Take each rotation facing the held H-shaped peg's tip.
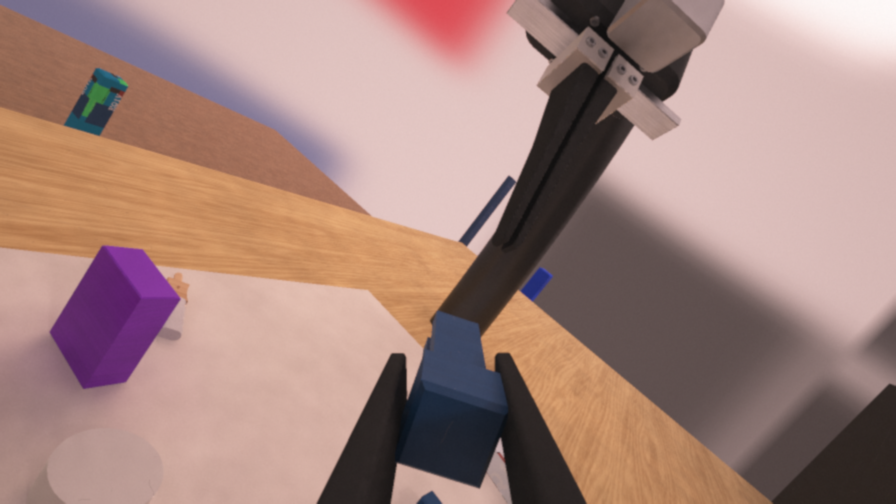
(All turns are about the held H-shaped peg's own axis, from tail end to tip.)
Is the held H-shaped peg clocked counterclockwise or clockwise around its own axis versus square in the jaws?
counterclockwise
